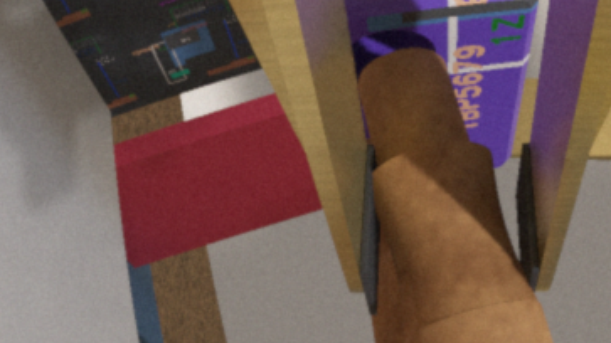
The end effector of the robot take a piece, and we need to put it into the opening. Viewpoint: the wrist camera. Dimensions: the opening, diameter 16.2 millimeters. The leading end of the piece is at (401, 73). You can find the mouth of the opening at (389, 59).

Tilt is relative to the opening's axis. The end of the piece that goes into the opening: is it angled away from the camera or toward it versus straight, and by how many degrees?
Toward the camera, 3°
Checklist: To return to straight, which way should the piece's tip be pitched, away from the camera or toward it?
The tip should be pitched 3° away from the camera.
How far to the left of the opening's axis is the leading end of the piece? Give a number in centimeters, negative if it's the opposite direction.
-0.17
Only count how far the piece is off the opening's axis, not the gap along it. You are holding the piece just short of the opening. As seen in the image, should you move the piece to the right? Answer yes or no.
No
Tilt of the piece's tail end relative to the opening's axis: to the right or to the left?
right
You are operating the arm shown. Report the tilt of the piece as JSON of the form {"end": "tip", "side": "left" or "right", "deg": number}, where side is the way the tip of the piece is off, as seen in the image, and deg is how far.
{"end": "tip", "side": "left", "deg": 6}
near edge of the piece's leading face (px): (397, 50)
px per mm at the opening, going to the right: 5.7
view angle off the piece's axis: 59 degrees
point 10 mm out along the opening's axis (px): (396, 106)
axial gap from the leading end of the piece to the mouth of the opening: 0.34 cm
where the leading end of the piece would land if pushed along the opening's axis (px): (398, 57)
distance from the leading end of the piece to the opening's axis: 0.17 cm
